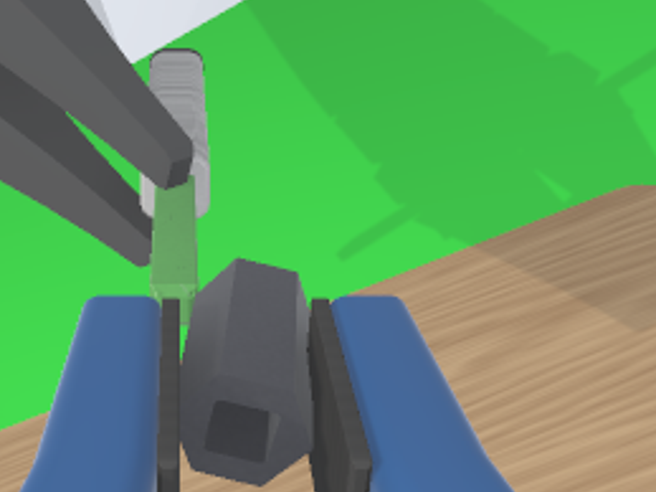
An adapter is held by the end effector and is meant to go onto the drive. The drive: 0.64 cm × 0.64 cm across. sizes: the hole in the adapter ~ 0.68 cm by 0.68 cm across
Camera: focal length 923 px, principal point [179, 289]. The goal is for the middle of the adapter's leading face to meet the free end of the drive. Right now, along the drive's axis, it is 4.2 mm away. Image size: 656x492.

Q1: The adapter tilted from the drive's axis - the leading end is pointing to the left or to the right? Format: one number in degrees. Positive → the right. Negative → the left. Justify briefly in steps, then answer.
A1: Leading end at [254, 307]
20 mm back along its center line: [243, 406]
If it were straight, that would be at [267, 406]
The difference has a component of 24.0 px to the left
At about 9.53 px/mm, that's 24.0 / 9.53 = 2.5 mm
Its back end leans asin(2.5 / 20) = 7° that way, so its leading end points to the right
Answer: 7

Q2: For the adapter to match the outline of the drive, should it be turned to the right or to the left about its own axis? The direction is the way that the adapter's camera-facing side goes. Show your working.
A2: Across its leading end, its midline runs from [199, 294] to [309, 321]
Matched to the drive, that would run from [198, 304] to [311, 311]
So it's rolled about 12° to the right
Answer: Left

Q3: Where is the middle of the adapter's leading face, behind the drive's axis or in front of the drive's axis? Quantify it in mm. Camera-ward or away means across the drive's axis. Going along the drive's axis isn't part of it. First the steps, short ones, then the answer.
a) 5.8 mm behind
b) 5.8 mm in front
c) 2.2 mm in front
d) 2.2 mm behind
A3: Leading end at [254, 307], drive at [173, 310]
Gap along the axis ≈ 4.2 mm
Pushed straight on, it lands at [252, 290]
Its miss has a component of 14.8 px toward the viewer
Scale that way ≈ 6.69 px/mm
Offset = 14.8 / 6.69 = 2.2 mm
Answer: c
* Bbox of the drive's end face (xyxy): [153, 292, 194, 327]
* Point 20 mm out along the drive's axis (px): [173, 404]
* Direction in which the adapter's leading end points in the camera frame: [0.13, -0.50, 0.86]
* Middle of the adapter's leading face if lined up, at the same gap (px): [173, 327]
